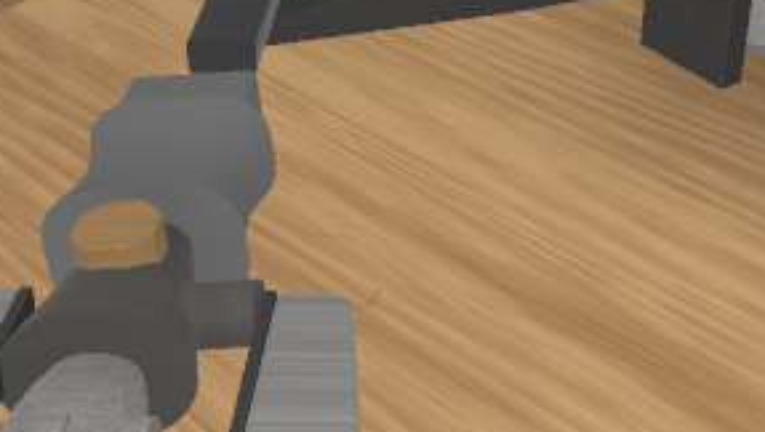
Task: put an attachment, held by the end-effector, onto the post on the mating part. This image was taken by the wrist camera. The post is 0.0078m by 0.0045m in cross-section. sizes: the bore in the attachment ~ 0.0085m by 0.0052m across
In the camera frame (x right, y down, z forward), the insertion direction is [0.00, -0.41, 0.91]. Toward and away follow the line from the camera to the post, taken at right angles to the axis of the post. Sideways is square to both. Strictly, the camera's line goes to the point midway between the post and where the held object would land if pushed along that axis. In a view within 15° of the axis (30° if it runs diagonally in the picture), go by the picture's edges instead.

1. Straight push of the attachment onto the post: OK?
Not yet. Tilt the attachment's tail end 3° to the far side, pivoting on its leading end. Turn it 5° clockwise, as seen from its tail end. Then slide it straight on.

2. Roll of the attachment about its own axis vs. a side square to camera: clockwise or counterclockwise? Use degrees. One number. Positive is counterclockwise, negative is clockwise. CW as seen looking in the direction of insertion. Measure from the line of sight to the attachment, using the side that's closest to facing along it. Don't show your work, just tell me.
27
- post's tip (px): [221, 57]
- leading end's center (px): [200, 113]
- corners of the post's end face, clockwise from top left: [185, 39], [254, 40], [257, 75], [188, 73]
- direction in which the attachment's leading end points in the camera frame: [-0.01, -0.37, 0.93]
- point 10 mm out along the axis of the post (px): [203, 104]
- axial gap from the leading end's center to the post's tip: 11.6 mm
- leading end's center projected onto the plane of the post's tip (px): [221, 58]
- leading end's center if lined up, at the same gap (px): [200, 112]
